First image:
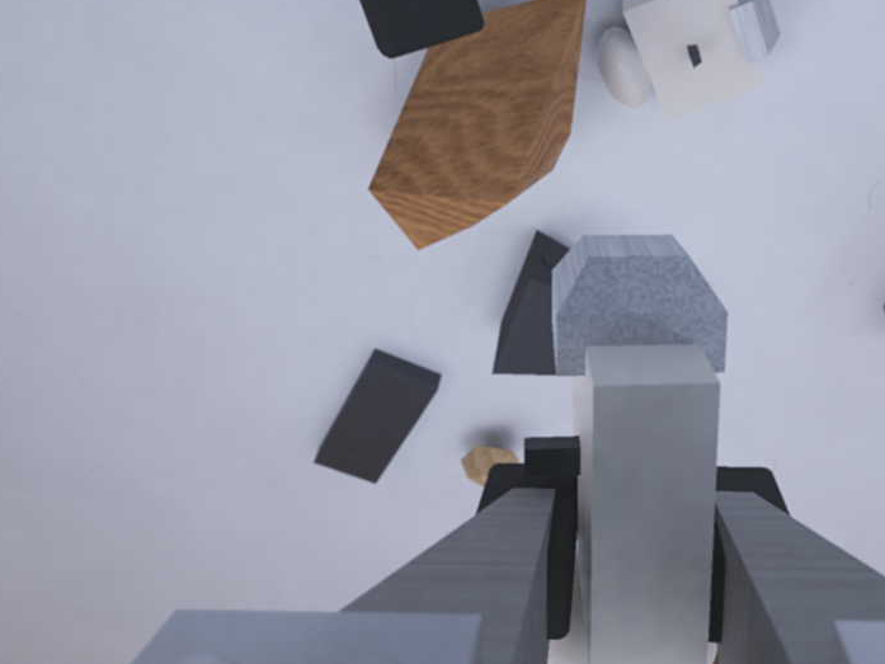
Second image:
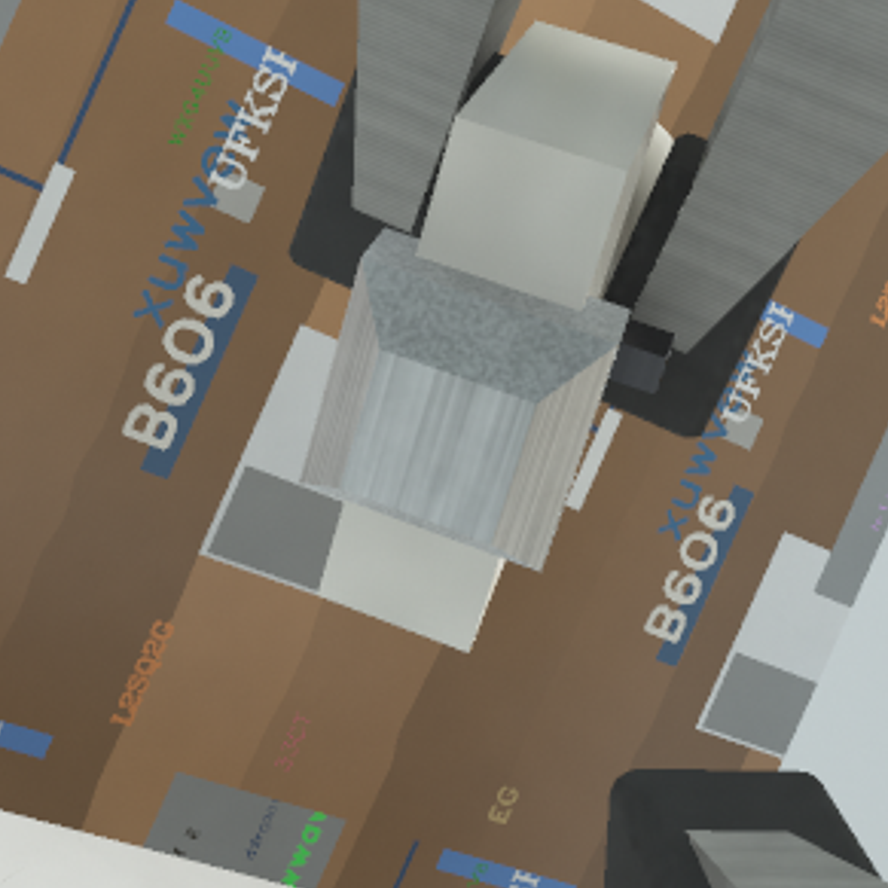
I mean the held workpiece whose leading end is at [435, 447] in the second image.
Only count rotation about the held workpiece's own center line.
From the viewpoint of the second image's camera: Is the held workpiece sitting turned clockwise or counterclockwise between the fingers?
counterclockwise
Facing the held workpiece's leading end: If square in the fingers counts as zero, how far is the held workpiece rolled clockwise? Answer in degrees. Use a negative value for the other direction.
-5.5
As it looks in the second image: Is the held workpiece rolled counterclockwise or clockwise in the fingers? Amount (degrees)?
counterclockwise, 5.5 degrees
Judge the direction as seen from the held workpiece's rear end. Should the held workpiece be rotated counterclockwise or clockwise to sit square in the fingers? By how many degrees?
counterclockwise, 5.5 degrees
